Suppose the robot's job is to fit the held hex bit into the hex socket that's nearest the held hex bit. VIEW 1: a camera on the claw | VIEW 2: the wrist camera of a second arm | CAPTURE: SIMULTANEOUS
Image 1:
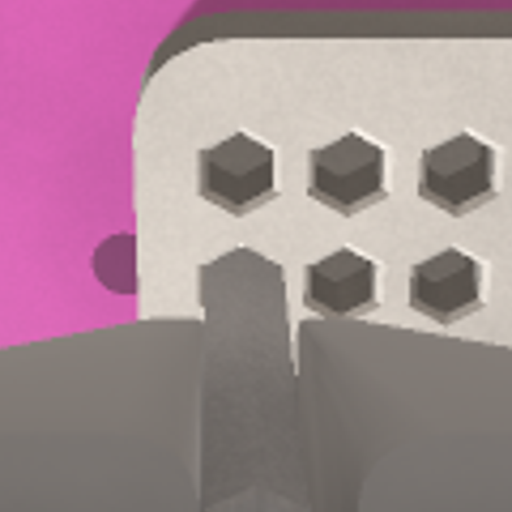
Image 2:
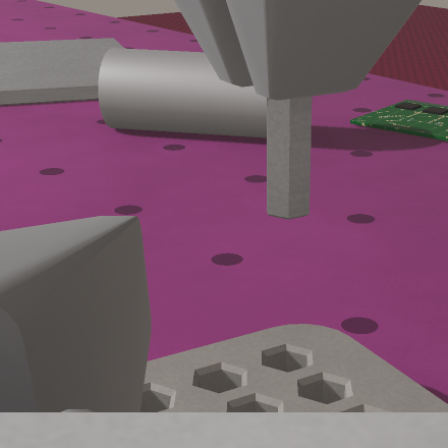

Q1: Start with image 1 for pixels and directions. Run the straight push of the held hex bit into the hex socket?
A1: Yes. It's lined up and straight, so guide it straight in.
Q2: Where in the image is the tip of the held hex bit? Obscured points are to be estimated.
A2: (244, 284)
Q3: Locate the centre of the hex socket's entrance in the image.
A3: (239, 172)
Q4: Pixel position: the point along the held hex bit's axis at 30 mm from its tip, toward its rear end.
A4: (252, 458)
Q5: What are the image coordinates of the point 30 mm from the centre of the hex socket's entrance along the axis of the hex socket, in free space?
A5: (244, 287)
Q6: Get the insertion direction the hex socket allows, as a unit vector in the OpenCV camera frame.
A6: [0.00, -0.53, 0.85]
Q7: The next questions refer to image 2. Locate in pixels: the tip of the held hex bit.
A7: (287, 212)
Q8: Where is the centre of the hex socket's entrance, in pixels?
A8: (287, 357)
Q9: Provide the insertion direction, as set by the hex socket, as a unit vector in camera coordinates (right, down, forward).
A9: [-0.02, 0.91, 0.42]
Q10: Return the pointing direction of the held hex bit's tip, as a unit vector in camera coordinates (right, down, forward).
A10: [-0.02, 0.91, 0.42]
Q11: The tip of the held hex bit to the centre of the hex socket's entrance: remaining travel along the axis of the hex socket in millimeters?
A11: 28.9 mm
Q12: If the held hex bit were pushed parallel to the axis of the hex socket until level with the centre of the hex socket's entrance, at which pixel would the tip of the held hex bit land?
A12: (286, 357)
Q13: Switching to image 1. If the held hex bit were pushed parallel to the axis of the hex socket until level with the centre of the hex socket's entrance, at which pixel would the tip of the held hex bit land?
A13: (239, 173)
